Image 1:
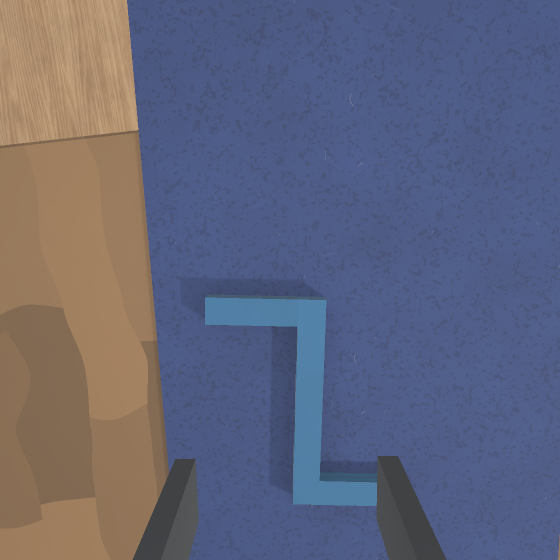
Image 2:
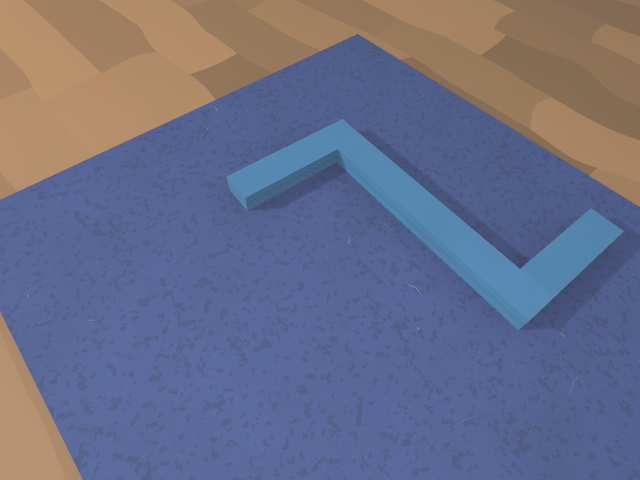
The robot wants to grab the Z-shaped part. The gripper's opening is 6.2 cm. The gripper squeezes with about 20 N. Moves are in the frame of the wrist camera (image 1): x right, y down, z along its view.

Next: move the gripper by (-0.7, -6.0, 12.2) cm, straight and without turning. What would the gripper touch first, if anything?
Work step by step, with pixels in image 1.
Path of the gripper's tip: (286, 486) to (273, 299)
Height above the table: 14.9 cm to 1.9 cm
Nothing is in the way.
Answer: Nothing
